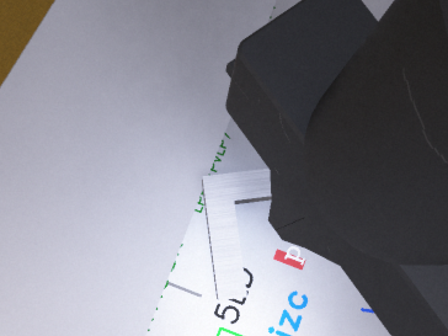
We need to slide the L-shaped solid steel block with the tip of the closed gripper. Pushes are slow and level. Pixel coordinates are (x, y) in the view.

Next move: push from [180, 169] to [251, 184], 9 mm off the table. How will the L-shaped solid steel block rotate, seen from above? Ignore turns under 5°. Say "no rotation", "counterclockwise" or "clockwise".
clockwise

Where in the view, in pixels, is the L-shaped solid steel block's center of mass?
[246, 214]

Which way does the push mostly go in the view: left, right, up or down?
right
